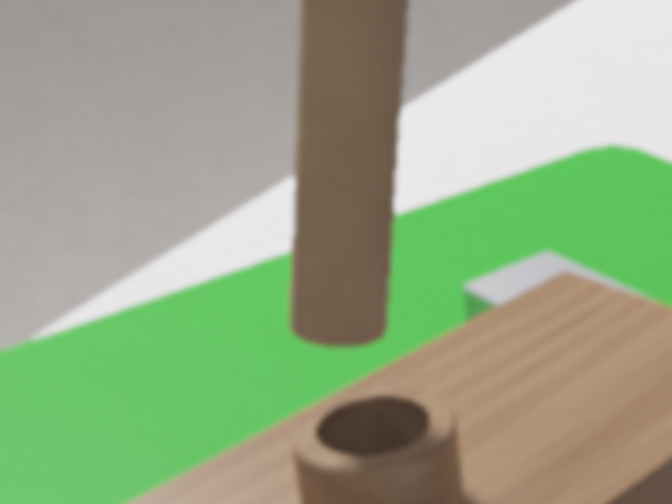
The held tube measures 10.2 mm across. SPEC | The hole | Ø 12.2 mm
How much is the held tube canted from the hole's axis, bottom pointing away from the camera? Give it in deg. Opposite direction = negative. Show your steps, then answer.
If it were straight, the held tube would be seen about 63° from end-on
It's seen about 64° from end-on
Its top leans 64 - 63 = 1° away from the camera, so its bottom points toward the camera
Answer: -1
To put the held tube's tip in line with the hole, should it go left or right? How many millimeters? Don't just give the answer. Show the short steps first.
Bottom at (338, 326), hole at (373, 425)
Gap along the axis ≈ 10.0 mm
Pushed straight in, it lands at (350, 408)
Its miss has a component of 20.6 px left
Scale that way ≈ 9.56 px/mm
Offset = 20.6 / 9.56 = 2.2 mm
Answer: right, 2.2 mm
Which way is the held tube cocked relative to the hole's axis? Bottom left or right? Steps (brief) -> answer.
Bottom at (338, 326)
30 mm back along its center line: (352, 47)
If it were straight, that would be at (298, 50)
The difference has a component of 54.5 px right
At about 10.58 px/mm, that's 54.5 / 10.58 = 5.2 mm
Its top leans asin(5.2 / 30) = 10° that way, so its bottom points left
Answer: left
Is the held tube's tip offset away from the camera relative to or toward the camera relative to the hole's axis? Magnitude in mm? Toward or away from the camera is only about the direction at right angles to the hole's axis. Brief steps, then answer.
Bottom at (338, 326), hole at (373, 425)
Gap along the axis ≈ 10.0 mm
Pushed straight in, it lands at (350, 408)
Its miss has a component of 19.2 px away from the camera
Scale that way ≈ 4.73 px/mm
Offset = 19.2 / 4.73 = 4.1 mm
Answer: away, 4.1 mm
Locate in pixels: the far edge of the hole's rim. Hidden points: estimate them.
(368, 396)
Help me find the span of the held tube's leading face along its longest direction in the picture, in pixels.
99 px
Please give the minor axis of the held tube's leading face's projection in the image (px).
42 px
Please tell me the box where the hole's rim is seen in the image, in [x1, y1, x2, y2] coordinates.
[314, 395, 430, 456]
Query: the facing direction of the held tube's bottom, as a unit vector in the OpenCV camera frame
[-0.13, 0.90, 0.42]
